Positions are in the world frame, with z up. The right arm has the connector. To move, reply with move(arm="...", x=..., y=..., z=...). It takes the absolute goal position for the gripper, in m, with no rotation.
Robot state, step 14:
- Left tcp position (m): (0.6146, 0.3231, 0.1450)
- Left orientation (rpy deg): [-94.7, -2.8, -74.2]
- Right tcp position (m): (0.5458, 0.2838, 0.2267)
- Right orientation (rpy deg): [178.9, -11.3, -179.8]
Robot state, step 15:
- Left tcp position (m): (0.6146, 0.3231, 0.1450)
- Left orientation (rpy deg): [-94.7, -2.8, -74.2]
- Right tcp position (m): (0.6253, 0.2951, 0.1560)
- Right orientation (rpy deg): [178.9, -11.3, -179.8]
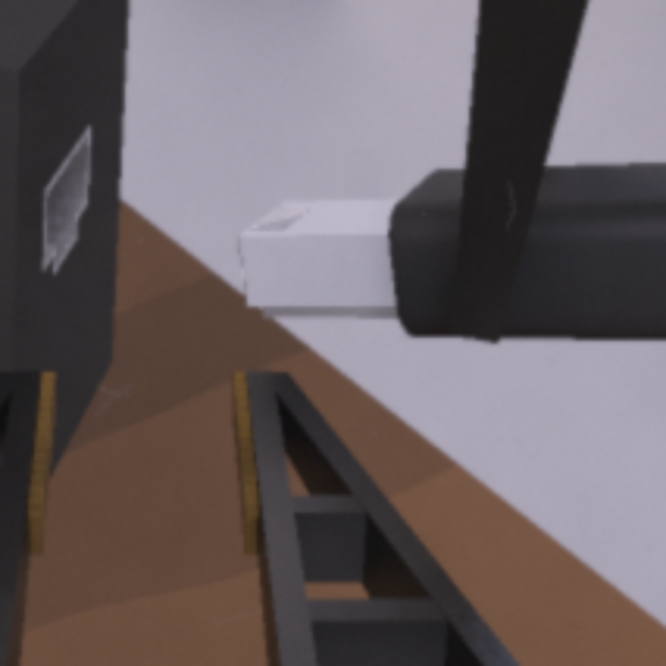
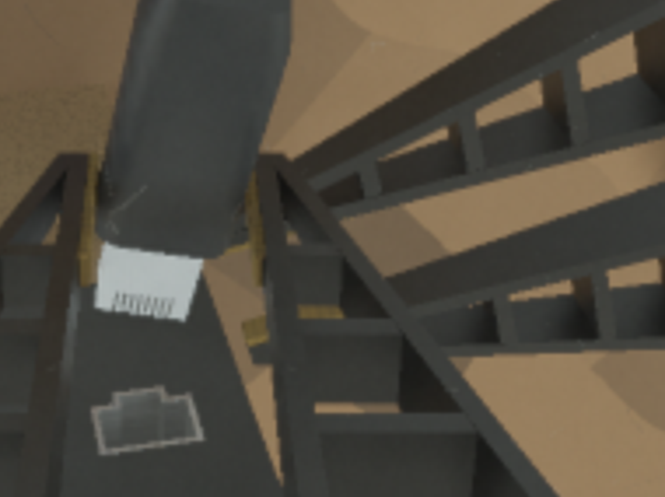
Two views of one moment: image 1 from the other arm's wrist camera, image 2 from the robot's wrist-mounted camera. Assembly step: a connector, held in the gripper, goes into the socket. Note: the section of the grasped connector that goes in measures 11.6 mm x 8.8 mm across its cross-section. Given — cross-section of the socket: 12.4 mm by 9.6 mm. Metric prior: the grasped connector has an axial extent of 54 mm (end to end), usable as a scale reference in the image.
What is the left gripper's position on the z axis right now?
0.1450 m
